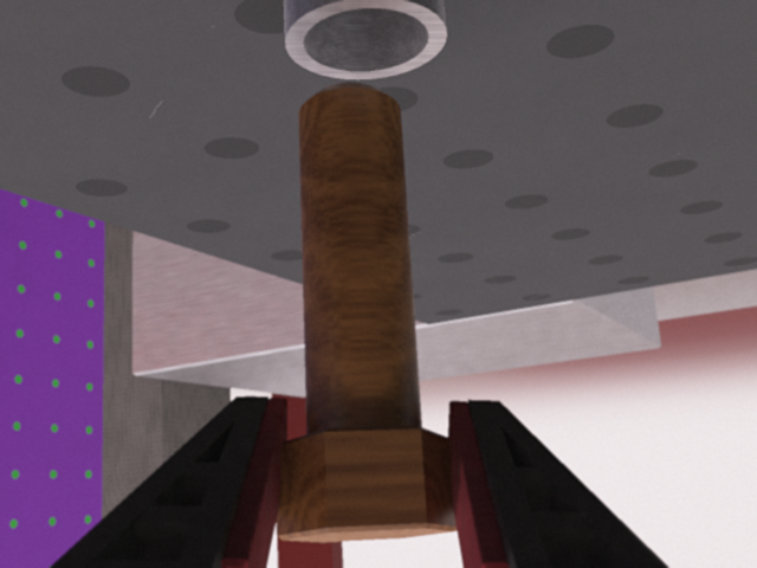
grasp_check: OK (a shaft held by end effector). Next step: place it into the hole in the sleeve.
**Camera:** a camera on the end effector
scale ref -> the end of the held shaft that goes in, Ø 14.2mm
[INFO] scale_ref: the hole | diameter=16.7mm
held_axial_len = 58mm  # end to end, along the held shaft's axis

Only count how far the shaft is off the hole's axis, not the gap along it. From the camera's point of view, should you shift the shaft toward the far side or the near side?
The near side
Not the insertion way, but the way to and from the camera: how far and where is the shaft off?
7.1 mm too far from the camera
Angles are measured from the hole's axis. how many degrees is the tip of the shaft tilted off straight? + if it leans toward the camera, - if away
-5°
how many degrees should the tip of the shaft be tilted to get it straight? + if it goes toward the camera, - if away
+5°
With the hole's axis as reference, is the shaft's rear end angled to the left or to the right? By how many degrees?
1° left
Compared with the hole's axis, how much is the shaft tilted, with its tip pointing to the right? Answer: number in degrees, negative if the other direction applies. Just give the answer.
1
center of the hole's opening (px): [366, 42]
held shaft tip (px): [349, 102]
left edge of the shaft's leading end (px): [312, 103]
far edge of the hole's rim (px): [367, 71]
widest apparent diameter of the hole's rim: 125 px
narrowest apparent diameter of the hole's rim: 63 px
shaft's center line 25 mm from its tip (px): [357, 270]
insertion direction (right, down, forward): [-0.06, -0.97, 0.24]
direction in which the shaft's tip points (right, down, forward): [-0.05, -0.94, 0.32]
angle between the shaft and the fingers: 56°
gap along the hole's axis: 5.1 mm
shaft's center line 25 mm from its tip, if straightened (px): [359, 275]
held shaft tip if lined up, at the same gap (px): [368, 77]
